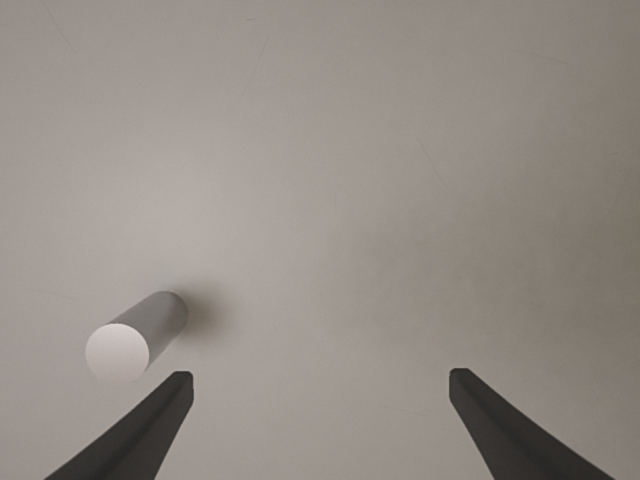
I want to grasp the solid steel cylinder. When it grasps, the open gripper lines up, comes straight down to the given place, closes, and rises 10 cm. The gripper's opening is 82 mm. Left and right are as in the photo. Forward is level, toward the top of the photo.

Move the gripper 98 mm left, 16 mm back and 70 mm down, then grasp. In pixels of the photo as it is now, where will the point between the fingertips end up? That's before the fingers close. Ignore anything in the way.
[112, 356]

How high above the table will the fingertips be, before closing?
75 mm

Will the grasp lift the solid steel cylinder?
No.
